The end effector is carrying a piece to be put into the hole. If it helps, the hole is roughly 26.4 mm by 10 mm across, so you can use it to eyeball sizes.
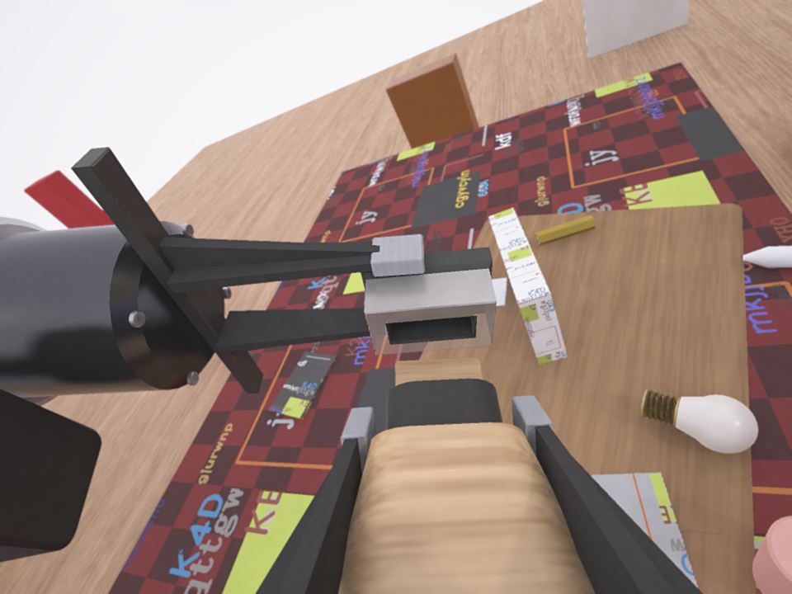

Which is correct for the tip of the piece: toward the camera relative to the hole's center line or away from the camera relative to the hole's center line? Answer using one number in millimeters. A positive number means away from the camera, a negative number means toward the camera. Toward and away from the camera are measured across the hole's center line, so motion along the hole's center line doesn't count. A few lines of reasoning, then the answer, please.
Tip at [436, 366], hole at [431, 330]
Gap along the axis ≈ 8.7 mm
Pushed straight in, it lands at [434, 343]
Its miss has a component of 13.0 px away from the camera
Scale that way ≈ 1.85 px/mm
Offset = 13.0 / 1.85 = 7.0 mm
Answer: 7.0
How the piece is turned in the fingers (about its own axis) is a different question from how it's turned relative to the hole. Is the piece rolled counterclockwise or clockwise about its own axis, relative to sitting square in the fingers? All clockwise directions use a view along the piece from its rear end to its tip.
Clockwise
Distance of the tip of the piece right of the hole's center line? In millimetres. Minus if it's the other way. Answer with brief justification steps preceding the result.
Tip at [436, 366], hole at [431, 330]
Gap along the axis ≈ 8.7 mm
Pushed straight in, it lands at [434, 343]
Its miss has a component of 1.1 px right
Scale that way ≈ 3.15 px/mm
Offset = 1.1 / 3.15 = 0.3 mm
Answer: 0.3
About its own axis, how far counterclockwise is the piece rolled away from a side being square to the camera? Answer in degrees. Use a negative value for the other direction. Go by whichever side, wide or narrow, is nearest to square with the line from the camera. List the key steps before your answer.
Across its tip, its midline runs from [397, 368] to [475, 364]
Square to the camera, that would run from [398, 370] to [475, 363]
So it's rolled about 5° clockwise
Answer: -5
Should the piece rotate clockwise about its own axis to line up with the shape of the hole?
No
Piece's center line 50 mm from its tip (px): [456, 557]
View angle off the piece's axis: 58°
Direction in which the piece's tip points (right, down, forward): [-0.03, -0.74, 0.68]
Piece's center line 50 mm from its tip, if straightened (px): [455, 557]
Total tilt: 0°
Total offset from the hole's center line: 7.0 mm
